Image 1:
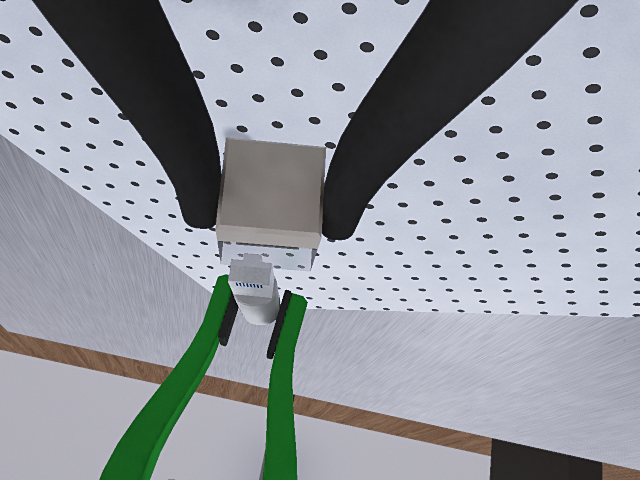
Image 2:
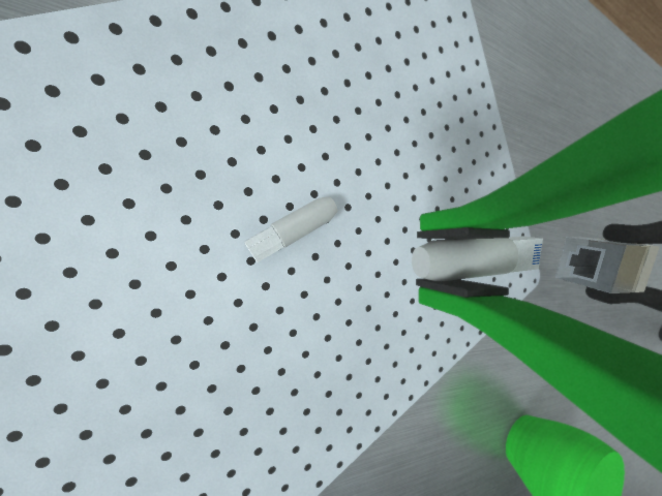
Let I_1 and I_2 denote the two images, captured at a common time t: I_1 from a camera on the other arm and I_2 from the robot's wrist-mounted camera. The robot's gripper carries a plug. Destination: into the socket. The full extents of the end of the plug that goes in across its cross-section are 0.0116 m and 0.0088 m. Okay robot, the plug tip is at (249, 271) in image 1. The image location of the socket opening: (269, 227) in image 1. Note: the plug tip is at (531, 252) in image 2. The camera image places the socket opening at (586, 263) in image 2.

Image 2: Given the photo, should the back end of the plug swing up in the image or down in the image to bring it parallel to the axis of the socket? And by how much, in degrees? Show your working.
Tip at (531, 252)
30 mm back along its center line: (468, 257)
If it were straight, that would be at (470, 250)
The difference has a component of 7.2 px down in the image
At about 2.88 px/mm, that's 7.2 / 2.88 = 2.5 mm
Its back end leans asin(2.5 / 30) = 5° that way, so its tip points up in the image
=> 5 degrees up

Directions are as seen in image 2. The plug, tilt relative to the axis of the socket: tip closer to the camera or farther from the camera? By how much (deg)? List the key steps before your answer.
If it were straight, the plug would be seen about 33° from end-on
It's seen about 34° from end-on
Its back end leans 34 - 33 = 1° farther from the camera, so its tip points closer to the camera
=> 1 degree closer

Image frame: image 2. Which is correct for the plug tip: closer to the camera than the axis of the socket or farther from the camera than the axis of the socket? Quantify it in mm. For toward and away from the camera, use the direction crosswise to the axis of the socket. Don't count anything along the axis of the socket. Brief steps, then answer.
Image 2: tip at (531, 252), socket at (586, 263)
Image 1: tip at (249, 271), socket at (269, 227)
Let g be the gap along the axis, d the offset away from image 2's camera, and s the offset downward in image 2
s ≈ -4.1 mm
In image 2 it looks 14.2 mm out along the axis: 0.44 g + 0.9 d + 0.03 s = 14.2
In image 1 it looks 12.7 mm out along the axis: 0.34 g - 0.91 d + 0.22 s = 12.7
Solving: g = 35.8 mm, d = -1.6 mm
=> 1.6 mm closer

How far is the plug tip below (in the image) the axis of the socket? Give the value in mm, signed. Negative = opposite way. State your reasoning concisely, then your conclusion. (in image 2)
Tip at (531, 252), socket at (586, 263)
Gap along the axis ≈ 35.6 mm
Pushed straight in, it lands at (591, 253)
Its miss has a component of 9.6 px up in the image
Scale that way ≈ 2.34 px/mm
Offset = 9.6 / 2.34 = 4.1 mm
=> -4.1
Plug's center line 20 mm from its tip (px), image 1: (255, 289)
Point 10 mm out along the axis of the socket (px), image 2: (571, 263)
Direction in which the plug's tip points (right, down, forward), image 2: [0.96, -0.06, 0.27]
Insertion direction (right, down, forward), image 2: [0.96, 0.03, 0.29]
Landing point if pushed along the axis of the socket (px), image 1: (249, 228)

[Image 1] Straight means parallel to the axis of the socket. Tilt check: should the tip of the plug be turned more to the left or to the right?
right

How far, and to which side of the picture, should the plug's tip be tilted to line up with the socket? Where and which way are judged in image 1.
5° to the right
